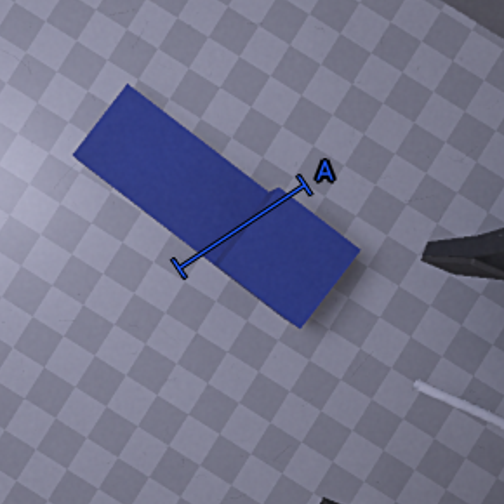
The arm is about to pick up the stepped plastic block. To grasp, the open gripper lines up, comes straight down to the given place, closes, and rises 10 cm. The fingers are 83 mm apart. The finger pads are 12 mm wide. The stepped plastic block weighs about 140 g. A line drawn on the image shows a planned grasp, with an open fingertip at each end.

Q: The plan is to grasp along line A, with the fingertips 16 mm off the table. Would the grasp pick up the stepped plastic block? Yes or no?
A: No
